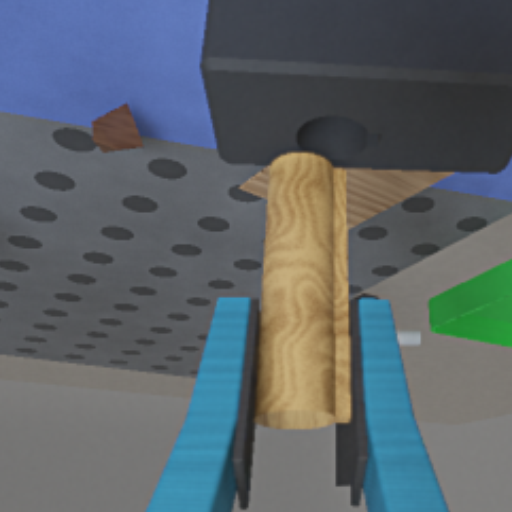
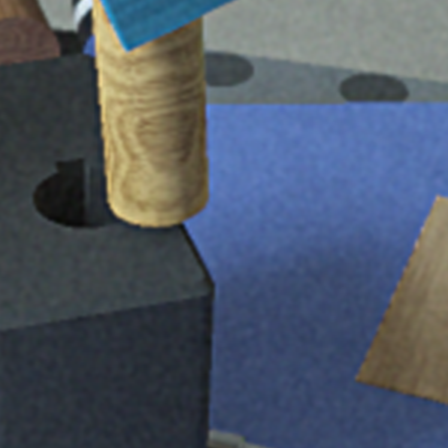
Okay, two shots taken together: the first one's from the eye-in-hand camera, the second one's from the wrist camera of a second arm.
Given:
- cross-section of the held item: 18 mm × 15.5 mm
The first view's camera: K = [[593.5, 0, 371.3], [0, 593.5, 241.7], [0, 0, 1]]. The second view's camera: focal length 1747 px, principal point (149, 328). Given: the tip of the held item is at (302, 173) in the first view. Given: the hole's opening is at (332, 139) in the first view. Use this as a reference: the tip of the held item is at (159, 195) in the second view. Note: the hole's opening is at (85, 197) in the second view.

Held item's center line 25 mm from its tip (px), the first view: (299, 266)
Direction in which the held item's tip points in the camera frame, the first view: [-0.04, -0.87, 0.50]
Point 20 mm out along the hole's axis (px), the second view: (84, 86)
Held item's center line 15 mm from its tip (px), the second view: (154, 113)
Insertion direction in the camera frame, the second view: [-0.01, 0.78, 0.63]
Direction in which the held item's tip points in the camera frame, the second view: [0.05, 0.76, 0.64]
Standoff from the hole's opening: 3.1 mm
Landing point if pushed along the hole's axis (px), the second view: (159, 212)
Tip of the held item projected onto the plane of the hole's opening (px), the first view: (302, 162)

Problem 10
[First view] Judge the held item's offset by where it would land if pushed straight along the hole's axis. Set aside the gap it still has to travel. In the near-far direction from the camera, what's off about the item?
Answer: It's too far from the camera.

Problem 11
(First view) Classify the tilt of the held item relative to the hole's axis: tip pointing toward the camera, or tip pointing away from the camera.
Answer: Away

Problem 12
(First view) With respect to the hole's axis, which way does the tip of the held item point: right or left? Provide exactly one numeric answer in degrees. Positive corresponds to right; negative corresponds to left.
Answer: 0
